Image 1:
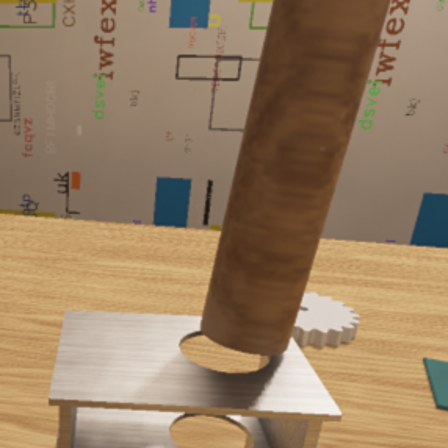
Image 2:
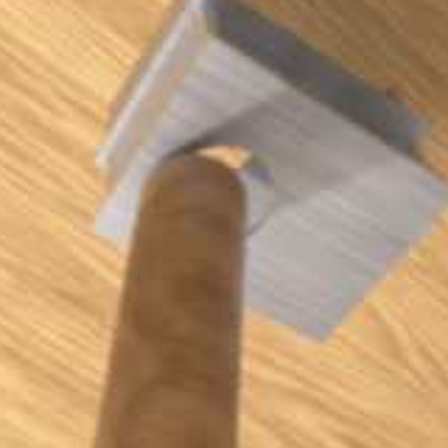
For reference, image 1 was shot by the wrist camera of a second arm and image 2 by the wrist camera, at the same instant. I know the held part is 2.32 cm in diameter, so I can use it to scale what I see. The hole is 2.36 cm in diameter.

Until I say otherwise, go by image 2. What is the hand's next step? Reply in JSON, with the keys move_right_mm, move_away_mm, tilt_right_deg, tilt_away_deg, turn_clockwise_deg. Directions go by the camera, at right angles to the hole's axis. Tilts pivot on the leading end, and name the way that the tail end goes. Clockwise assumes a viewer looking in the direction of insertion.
{"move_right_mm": 5.6, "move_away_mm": 1.3, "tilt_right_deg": 6, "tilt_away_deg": 2, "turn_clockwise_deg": 0}
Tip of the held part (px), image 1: [243, 335]
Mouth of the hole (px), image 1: [223, 349]
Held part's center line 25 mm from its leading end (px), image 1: [266, 245]
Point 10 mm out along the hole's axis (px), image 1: [228, 315]
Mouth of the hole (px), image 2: [218, 198]
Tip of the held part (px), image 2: [192, 205]
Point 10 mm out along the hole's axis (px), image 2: [221, 224]
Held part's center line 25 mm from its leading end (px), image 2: [185, 273]
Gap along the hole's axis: 3.3 mm
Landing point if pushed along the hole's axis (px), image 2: [192, 196]
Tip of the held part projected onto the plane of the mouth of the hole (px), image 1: [241, 345]
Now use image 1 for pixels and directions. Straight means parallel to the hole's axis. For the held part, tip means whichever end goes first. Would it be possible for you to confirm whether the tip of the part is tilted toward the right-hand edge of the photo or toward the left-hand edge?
It is tilted toward the left-hand edge.
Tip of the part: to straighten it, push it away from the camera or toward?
Away
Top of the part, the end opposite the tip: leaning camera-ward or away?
Away
